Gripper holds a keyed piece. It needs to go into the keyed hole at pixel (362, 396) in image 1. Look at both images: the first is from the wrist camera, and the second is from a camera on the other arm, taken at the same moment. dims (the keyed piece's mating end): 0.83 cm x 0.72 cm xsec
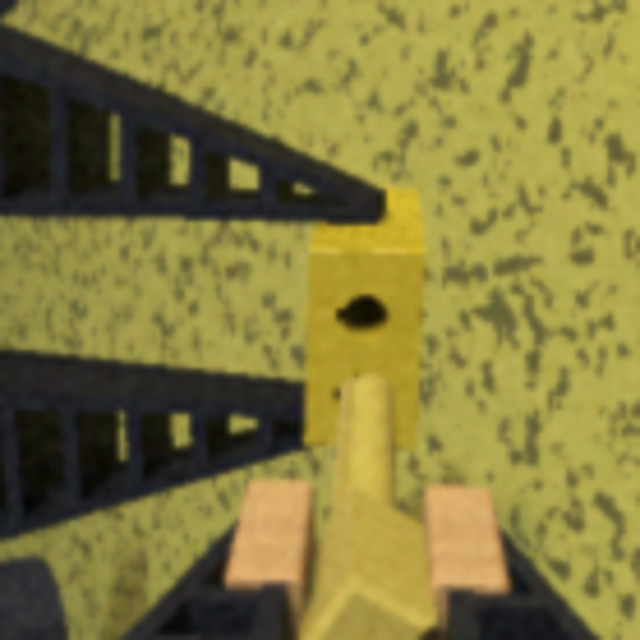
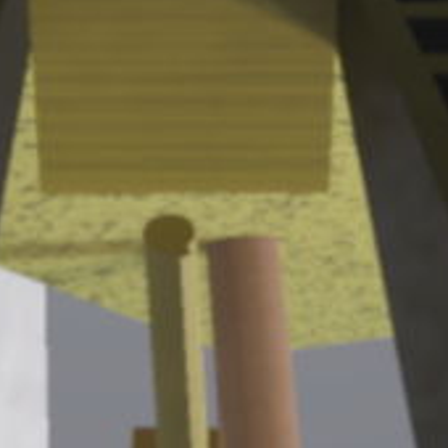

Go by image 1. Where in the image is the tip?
(370, 395)
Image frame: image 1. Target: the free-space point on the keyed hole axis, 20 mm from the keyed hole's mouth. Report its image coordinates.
(360, 438)
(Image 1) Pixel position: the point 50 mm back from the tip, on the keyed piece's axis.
(368, 516)
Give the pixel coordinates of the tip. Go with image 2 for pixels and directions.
(168, 232)
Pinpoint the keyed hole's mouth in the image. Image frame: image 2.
(120, 139)
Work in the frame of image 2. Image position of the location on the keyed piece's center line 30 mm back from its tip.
(179, 398)
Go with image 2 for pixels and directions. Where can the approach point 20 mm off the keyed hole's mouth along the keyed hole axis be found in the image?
(124, 260)
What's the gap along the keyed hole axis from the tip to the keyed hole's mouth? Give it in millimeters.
16.6 mm
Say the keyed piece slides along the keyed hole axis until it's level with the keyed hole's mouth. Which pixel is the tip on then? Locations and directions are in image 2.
(167, 132)
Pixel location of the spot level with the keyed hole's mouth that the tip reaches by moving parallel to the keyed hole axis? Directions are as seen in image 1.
(371, 363)
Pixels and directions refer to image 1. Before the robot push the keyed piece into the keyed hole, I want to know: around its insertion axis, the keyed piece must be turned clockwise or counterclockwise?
Counterclockwise
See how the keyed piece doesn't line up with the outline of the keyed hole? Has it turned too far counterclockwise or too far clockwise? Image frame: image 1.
clockwise
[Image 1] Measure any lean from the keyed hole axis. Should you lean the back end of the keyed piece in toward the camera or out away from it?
away
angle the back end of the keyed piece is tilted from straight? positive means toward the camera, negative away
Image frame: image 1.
+2°
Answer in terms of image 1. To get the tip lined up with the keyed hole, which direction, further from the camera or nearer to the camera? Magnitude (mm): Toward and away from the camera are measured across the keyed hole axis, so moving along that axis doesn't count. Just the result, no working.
Further, 6.1 mm
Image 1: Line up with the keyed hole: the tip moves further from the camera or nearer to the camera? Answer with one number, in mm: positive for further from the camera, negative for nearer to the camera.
+6.1
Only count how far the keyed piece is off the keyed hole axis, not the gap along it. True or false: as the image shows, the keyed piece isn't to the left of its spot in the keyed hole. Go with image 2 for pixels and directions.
True
